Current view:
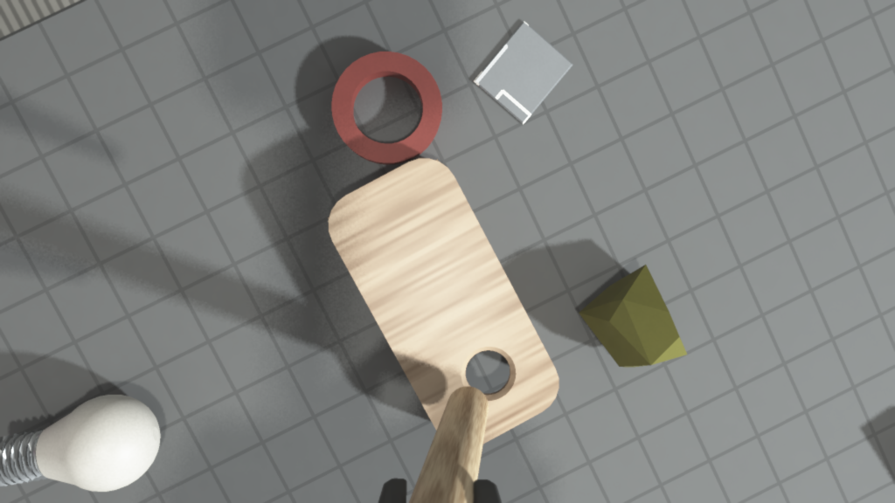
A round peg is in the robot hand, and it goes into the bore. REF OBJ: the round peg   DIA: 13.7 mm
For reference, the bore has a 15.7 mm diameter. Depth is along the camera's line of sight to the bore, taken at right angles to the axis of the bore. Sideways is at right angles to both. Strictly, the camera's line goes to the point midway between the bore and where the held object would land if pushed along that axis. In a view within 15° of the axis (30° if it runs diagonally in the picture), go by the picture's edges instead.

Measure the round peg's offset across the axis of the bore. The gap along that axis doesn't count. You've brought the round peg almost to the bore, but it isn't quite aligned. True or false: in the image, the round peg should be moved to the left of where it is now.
False
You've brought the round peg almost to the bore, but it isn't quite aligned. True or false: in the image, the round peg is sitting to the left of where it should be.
True
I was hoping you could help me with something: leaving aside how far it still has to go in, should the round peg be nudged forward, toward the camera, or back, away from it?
forward
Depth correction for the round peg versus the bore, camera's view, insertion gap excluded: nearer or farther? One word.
nearer
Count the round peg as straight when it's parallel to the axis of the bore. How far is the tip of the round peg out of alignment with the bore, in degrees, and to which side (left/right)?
9.1 degrees, right
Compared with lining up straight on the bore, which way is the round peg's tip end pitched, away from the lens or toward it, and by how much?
Away from the lens, 3.8°
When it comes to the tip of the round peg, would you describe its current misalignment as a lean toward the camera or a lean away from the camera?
Away
